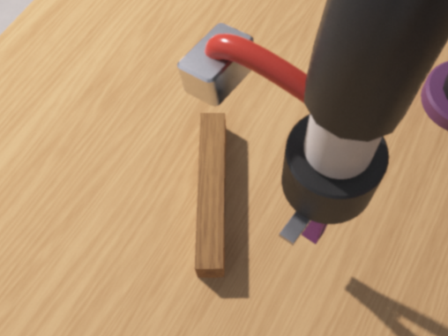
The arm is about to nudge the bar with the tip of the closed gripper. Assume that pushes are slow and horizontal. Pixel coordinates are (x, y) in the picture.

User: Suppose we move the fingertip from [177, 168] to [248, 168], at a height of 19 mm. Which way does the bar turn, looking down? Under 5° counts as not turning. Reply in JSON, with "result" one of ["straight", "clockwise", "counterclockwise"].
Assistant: {"result": "clockwise"}
